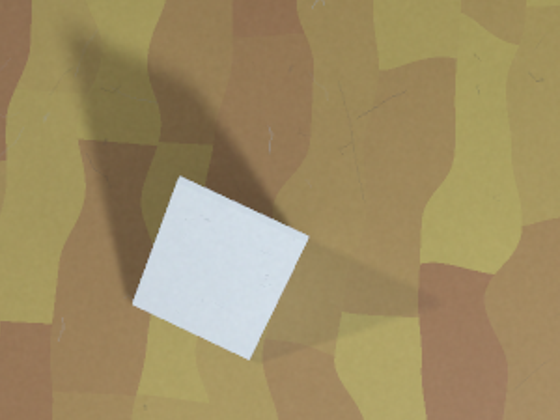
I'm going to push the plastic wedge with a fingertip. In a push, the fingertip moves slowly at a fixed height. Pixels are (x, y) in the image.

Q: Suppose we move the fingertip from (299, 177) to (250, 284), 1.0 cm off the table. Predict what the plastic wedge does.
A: It slides, and turns clockwise by about 50° (seen from above).
